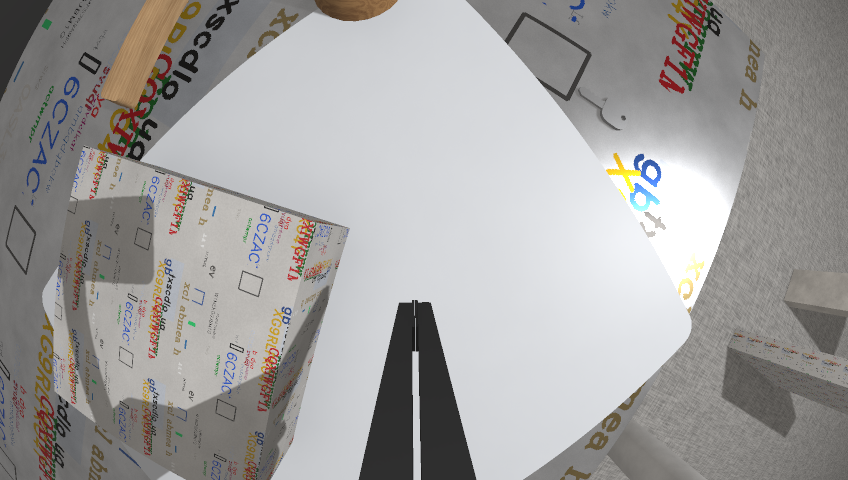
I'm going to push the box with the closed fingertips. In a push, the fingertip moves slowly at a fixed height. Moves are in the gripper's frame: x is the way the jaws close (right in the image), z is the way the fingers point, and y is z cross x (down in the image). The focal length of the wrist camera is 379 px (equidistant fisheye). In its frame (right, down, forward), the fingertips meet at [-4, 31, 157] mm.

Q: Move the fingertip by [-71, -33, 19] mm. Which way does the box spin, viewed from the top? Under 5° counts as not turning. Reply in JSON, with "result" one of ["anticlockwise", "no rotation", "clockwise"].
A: {"result": "anticlockwise"}

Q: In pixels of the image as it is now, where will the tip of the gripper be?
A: [254, 224]

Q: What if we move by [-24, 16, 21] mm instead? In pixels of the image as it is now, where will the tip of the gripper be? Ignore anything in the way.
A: [366, 308]

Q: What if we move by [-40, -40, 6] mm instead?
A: [310, 224]

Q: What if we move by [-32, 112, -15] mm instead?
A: [363, 462]

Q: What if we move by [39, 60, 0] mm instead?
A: [488, 393]

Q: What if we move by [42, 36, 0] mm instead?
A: [501, 364]

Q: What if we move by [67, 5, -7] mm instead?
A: [566, 326]

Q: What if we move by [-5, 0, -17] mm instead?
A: [401, 341]

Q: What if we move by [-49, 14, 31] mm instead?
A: [320, 291]
